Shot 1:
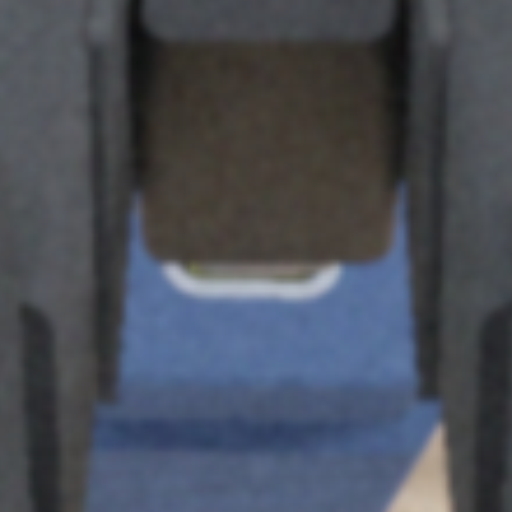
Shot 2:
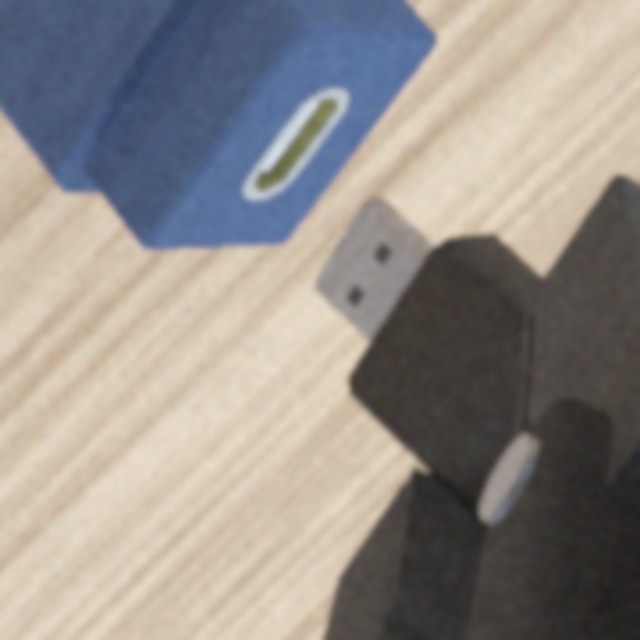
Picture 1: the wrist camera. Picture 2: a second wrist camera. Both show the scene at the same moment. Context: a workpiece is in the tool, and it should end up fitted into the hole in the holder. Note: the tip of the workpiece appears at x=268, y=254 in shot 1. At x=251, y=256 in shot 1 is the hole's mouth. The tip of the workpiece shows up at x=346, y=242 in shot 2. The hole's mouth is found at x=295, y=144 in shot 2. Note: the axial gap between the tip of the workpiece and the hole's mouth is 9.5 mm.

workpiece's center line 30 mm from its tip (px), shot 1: x=268, y=11
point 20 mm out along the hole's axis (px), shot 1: x=287, y=138
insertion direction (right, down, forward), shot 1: [-0.13, 0.46, 0.88]
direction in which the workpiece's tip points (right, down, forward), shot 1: [-0.03, 0.52, 0.85]
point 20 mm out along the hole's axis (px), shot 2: x=465, y=351
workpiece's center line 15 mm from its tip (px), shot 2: x=500, y=387
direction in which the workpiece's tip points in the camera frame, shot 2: [-0.71, -0.63, 0.30]
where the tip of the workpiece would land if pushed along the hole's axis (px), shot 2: x=267, y=144
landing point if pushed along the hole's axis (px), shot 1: x=252, y=304
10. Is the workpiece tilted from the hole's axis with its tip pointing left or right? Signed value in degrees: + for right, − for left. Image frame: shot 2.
-7
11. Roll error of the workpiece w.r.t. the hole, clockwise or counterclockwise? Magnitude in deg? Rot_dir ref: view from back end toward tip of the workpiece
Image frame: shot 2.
clockwise, 1°
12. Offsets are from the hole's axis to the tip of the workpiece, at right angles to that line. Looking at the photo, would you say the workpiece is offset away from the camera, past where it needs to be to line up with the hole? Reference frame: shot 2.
No
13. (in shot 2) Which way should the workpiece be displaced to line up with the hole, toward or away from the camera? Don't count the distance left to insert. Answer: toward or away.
away
